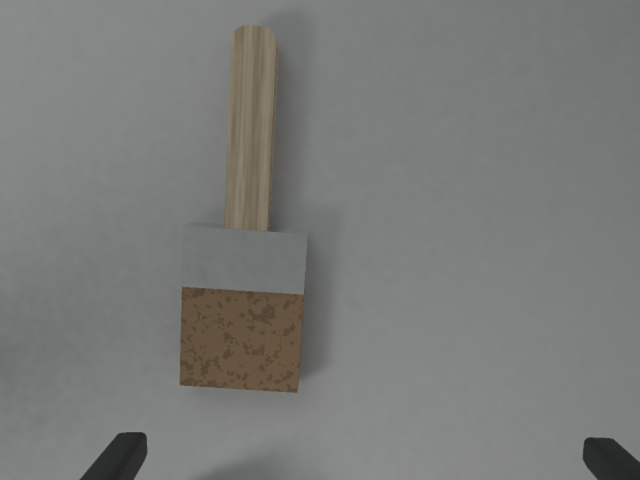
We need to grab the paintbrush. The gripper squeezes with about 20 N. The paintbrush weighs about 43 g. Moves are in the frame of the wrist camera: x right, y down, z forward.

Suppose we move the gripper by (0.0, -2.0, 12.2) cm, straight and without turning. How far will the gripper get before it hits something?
About 11.5 cm

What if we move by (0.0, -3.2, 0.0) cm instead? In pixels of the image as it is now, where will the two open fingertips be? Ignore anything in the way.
(147, 298) and (583, 303)

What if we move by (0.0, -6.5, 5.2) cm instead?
(201, 173) and (500, 176)

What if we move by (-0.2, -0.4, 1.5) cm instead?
(158, 404) and (542, 408)

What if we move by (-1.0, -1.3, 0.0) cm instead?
(100, 382) and (535, 387)
